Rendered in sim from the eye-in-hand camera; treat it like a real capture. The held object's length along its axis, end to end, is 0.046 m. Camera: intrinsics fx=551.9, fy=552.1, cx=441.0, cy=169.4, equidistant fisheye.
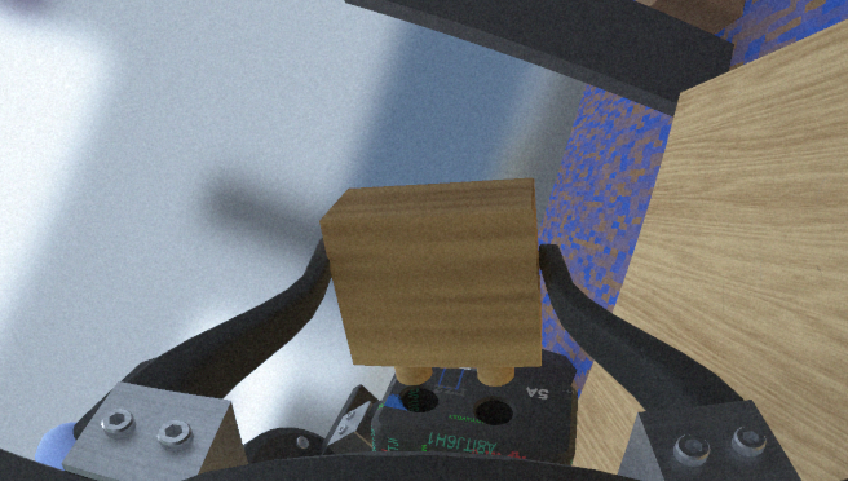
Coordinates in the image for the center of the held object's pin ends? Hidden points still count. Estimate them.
(454, 376)
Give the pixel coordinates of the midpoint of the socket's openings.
(456, 404)
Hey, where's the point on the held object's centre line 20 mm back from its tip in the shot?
(445, 307)
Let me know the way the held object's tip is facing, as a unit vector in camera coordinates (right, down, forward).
[0.12, 0.94, 0.31]
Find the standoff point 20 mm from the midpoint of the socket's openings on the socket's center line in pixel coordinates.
(460, 344)
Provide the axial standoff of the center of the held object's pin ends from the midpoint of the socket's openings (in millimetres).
14 mm
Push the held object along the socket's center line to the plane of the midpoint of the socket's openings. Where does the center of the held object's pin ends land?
(452, 416)
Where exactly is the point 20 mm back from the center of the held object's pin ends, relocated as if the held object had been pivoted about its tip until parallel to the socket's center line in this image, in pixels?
(458, 307)
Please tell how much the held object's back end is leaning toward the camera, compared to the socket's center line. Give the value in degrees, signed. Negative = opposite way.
0
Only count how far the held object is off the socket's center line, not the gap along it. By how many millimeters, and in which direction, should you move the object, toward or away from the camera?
5 mm away from the camera
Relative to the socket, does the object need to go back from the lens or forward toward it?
Back from the lens, 5 mm.
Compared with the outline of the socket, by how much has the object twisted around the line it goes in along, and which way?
Anticlockwise, 4°.
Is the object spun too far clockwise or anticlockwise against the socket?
anticlockwise
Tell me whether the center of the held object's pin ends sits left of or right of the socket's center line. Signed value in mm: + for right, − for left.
-1
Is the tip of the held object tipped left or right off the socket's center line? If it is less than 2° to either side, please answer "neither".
Right
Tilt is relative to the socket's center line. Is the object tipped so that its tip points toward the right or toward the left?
Its tip points toward the right.
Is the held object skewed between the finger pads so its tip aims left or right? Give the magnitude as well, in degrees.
Right, 8°
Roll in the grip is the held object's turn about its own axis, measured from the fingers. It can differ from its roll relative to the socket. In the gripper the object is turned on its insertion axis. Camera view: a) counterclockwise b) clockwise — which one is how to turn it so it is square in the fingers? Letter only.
a
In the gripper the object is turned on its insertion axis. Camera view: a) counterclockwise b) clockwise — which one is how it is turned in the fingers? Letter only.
b
